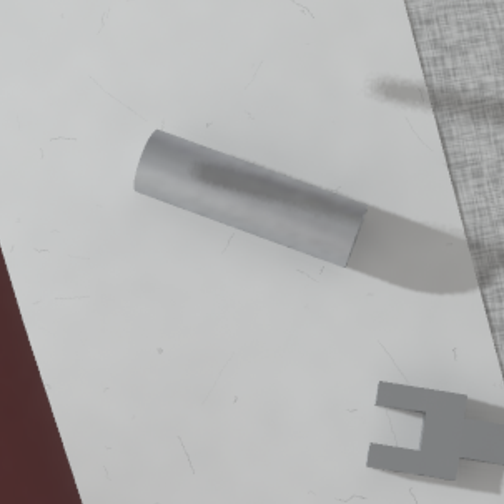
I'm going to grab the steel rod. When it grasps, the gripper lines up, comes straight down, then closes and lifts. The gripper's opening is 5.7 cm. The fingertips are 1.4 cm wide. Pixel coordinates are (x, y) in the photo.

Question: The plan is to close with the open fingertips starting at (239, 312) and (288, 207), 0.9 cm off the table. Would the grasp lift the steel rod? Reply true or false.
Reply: false
